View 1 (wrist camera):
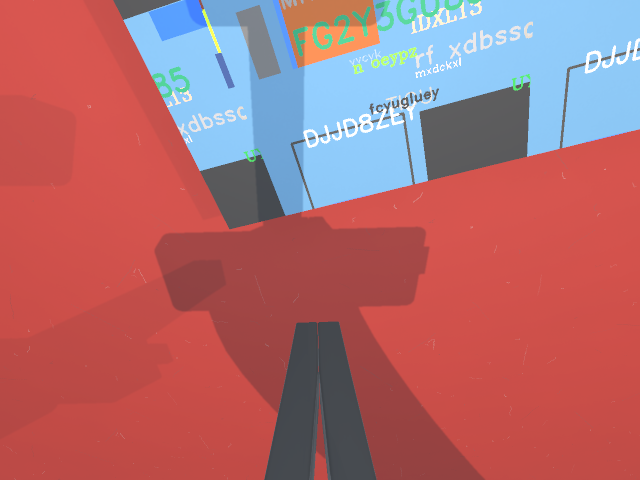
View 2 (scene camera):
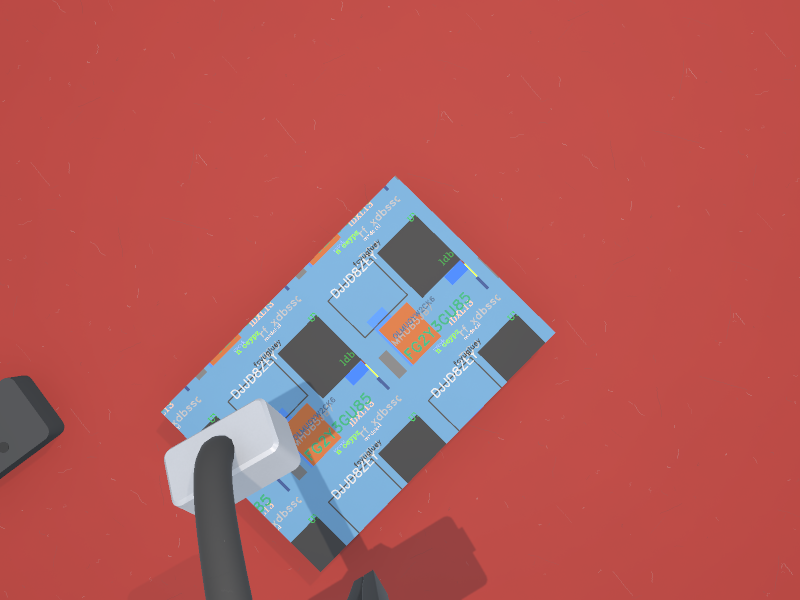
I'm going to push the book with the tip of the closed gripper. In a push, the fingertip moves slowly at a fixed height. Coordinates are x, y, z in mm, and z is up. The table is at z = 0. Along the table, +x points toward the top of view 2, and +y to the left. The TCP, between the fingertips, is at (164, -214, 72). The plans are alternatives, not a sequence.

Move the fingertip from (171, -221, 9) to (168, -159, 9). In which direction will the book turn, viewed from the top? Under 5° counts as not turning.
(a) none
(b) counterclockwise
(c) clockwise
c

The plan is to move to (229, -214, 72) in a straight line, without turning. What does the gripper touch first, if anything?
Nothing

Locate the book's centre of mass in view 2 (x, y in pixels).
(359, 370)

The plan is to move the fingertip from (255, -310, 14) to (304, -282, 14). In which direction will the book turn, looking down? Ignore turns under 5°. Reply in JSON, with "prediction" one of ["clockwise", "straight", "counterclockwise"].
{"prediction": "counterclockwise"}

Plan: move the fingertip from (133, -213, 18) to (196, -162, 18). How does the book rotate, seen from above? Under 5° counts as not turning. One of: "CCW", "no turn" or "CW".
CW

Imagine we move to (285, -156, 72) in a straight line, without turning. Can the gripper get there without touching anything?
Yes
